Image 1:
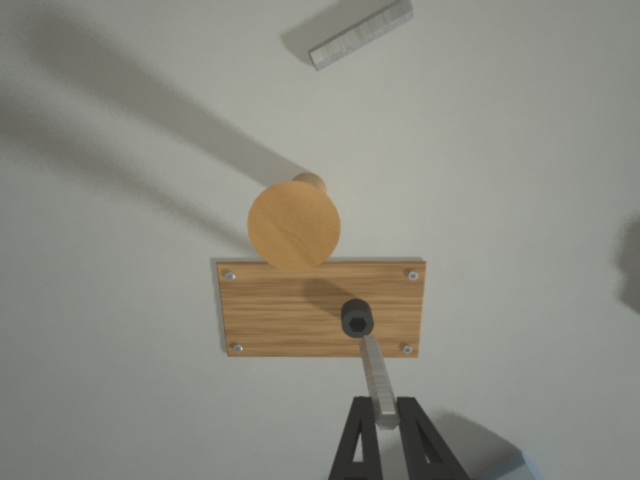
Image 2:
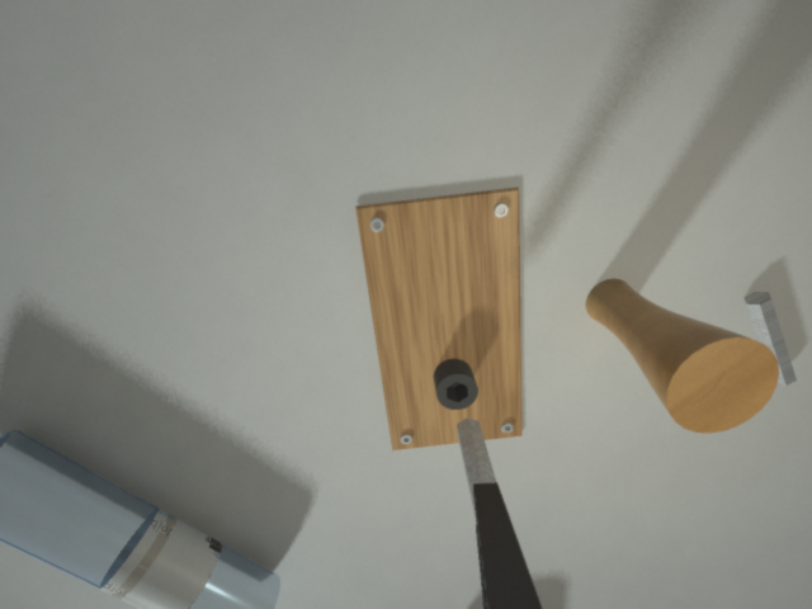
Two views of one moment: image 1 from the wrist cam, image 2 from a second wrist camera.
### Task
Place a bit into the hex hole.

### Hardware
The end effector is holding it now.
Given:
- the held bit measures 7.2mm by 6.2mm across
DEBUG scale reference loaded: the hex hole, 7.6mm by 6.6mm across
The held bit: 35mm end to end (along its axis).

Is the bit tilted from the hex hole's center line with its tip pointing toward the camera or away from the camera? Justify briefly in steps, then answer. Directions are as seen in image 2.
Tip at [467, 426]
10 mm back along its center line: [474, 452]
If it were straight, that would be at [474, 451]
The difference has a component of 1.4 px away from the camera
At about 3.08 px/mm, that's 1.4 / 3.08 = 0.5 mm
Its tail end leans asin(0.5 / 10) = 3° that way, so its tip points toward the camera
So: toward
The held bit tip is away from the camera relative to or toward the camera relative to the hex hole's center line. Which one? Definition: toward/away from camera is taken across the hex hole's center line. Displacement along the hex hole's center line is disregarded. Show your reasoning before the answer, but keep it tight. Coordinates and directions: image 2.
Image 2: tip at [467, 426], hex hole at [457, 392]
Image 1: tip at [368, 342], hex hole at [357, 324]
Let g be the gap along the axis, d the offset away from image 2's camera, and s the offset to the right in image 2
s ≈ 0.4 mm
In image 2 it looks 9.8 mm out along the axis: 0.56 g + 0.83 d = 9.8
In image 1 it looks 3.1 mm across the axis (right is positive): 1.0 d - 0.02 s = 3.1
Solving: g = 12.9 mm, d = 3.1 mm
So: away
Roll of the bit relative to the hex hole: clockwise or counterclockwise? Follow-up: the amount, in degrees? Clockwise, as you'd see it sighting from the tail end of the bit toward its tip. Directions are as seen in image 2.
0°
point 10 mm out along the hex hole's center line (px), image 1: [359, 339]
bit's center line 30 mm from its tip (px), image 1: [384, 407]
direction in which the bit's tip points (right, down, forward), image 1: [-0.01, -0.31, 0.95]
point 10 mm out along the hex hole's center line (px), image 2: [462, 412]
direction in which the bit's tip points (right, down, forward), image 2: [-0.04, -0.41, 0.91]
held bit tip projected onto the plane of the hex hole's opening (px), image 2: [460, 400]
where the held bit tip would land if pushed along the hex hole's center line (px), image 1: [365, 322]
